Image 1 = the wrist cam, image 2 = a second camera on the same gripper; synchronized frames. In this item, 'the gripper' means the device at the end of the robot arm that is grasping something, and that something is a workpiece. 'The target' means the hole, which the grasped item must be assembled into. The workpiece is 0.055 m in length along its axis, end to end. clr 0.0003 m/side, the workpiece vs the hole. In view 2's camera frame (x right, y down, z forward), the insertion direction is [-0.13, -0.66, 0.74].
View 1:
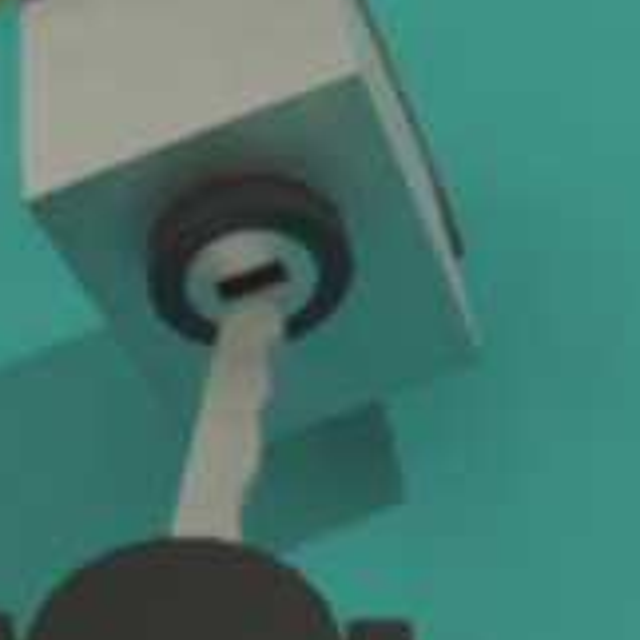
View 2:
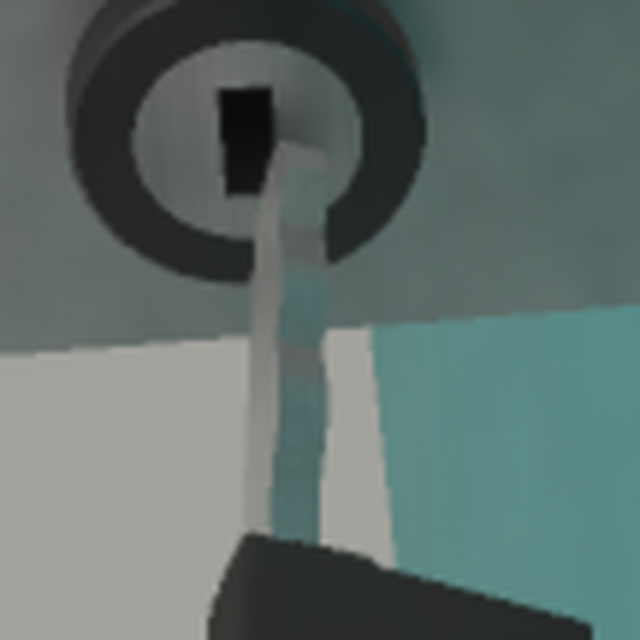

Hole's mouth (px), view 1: [251, 280]
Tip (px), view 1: [262, 311]
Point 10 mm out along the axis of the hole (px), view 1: [264, 355]
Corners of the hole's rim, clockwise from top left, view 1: [211, 282], [280, 257], [291, 278], [223, 303]
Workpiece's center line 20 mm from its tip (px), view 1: [227, 468]
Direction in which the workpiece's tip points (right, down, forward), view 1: [0.13, -0.78, 0.61]
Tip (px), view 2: [297, 157]
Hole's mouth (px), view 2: [248, 141]
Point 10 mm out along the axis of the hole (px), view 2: [260, 243]
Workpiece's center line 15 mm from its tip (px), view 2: [289, 370]
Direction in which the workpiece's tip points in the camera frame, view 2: [-0.02, -0.83, 0.56]
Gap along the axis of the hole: 1.8 mm
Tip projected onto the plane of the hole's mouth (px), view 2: [294, 140]
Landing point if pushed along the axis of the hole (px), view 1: [260, 298]

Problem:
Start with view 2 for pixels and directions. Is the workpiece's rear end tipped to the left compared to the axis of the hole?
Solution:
Yes

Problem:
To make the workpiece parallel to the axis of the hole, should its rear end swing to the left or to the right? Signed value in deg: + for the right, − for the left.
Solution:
7

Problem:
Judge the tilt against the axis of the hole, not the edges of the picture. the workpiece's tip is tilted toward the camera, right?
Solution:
yes

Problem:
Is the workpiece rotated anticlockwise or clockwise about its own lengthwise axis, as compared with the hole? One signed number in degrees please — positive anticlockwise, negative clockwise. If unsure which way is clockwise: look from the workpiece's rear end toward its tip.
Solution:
-21

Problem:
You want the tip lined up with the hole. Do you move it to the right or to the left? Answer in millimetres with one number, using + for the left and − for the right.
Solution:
2.5

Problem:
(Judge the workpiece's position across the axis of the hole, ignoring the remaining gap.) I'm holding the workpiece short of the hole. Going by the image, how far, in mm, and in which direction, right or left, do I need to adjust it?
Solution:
2.5 mm, left

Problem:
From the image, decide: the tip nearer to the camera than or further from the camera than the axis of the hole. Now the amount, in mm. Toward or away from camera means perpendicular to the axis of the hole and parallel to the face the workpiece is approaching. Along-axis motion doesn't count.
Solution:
Further, 0.2 mm

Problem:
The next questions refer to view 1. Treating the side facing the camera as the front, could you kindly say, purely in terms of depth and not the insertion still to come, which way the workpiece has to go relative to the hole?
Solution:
Toward the front

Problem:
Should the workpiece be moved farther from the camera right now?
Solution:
No

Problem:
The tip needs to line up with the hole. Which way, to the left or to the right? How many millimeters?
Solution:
Left, 0.5 mm
